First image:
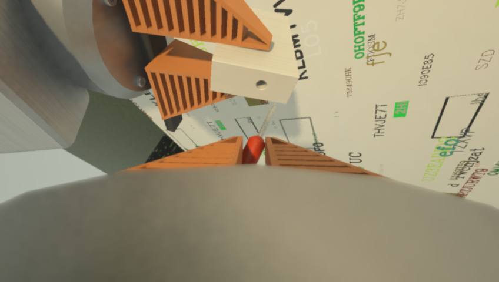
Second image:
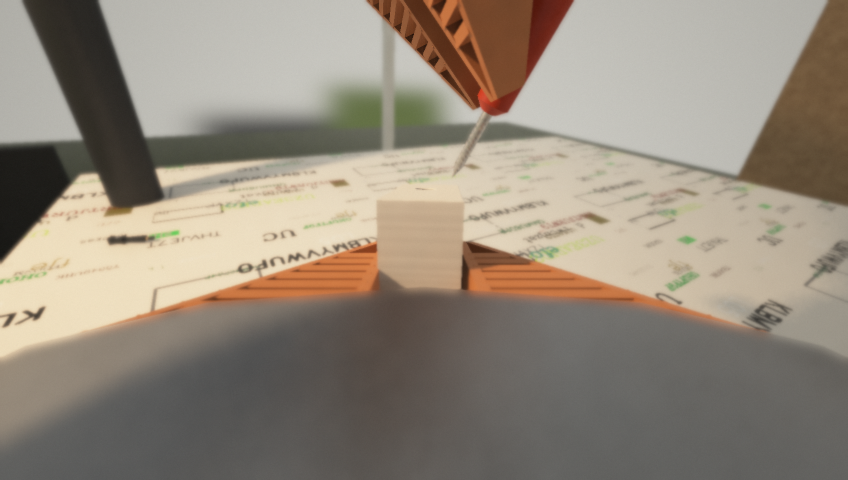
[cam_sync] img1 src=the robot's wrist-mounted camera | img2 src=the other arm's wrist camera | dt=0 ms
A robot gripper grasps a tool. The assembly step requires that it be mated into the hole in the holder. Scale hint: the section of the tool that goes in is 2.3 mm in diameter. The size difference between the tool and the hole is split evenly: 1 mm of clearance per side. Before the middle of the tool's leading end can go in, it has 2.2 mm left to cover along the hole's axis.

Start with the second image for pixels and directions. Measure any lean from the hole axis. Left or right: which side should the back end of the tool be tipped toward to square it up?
Left

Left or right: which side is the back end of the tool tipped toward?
Right

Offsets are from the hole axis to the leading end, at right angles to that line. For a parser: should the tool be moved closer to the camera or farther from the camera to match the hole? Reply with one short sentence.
It should be moved closer to the camera.
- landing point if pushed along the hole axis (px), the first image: (275, 99)
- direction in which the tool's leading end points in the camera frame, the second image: [-0.41, 0.73, 0.55]
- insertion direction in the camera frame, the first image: [0.03, -0.81, 0.58]
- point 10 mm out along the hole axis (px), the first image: (261, 103)

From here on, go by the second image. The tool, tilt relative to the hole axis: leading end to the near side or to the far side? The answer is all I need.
far side

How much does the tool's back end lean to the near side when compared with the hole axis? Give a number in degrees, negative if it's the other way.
22
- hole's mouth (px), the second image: (425, 188)
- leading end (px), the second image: (452, 177)
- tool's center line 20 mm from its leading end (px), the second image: (497, 95)

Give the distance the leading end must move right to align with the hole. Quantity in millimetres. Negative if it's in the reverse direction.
-5.9

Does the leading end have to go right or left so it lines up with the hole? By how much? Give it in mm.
5.9 mm left
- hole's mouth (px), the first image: (261, 85)
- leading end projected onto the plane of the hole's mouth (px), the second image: (451, 186)
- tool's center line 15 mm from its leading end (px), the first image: (260, 134)
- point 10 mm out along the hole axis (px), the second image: (426, 140)
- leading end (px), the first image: (276, 103)

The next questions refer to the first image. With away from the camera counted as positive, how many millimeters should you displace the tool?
-7.8 mm
